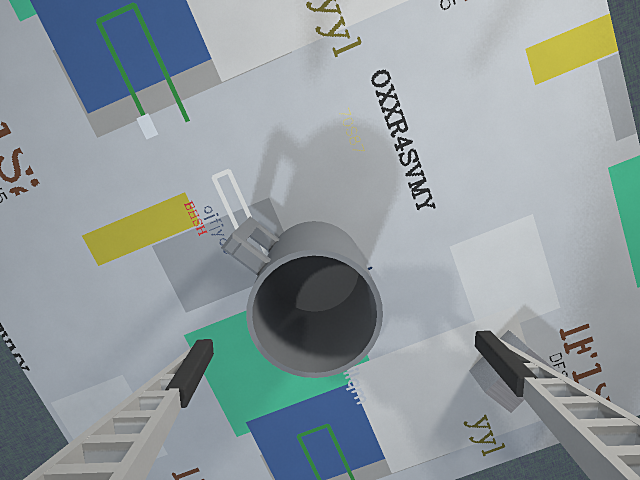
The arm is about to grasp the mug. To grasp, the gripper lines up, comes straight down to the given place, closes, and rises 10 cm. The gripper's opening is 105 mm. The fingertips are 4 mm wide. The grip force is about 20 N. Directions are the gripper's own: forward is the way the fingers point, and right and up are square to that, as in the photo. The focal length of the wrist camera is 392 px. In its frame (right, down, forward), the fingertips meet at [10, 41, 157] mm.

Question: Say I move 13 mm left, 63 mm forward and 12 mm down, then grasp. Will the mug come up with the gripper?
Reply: No

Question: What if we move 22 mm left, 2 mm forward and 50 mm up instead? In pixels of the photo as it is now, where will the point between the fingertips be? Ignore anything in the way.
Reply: [285, 220]

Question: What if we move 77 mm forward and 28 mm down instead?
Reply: [335, 327]
